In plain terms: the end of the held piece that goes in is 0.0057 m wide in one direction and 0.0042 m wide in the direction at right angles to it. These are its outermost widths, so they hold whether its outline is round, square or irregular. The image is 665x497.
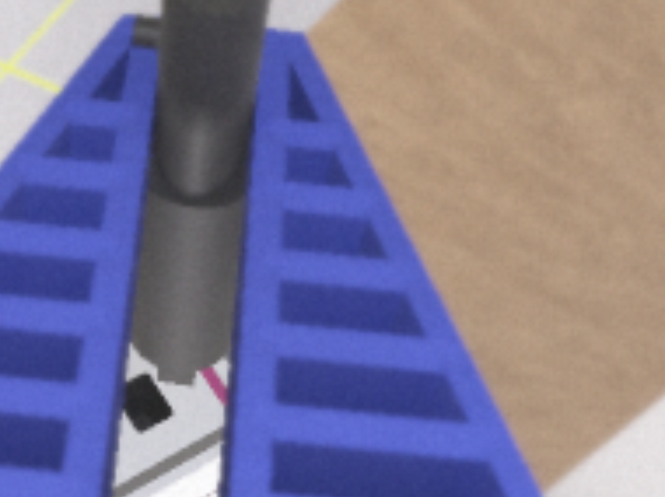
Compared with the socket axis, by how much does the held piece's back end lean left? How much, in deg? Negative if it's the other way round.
-0.6
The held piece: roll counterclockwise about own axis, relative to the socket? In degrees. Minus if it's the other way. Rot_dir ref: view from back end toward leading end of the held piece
-39.8
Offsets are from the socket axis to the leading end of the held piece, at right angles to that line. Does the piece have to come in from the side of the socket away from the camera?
Yes
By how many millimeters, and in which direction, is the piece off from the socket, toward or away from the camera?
2.0 mm away from the camera
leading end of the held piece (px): (178, 362)
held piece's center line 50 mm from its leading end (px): (204, 109)
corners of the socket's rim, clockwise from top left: (110, 390), (147, 370), (175, 414), (138, 435)
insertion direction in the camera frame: [-0.05, 0.47, 0.88]
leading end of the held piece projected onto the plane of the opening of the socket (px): (176, 387)
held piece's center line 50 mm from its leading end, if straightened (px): (197, 114)
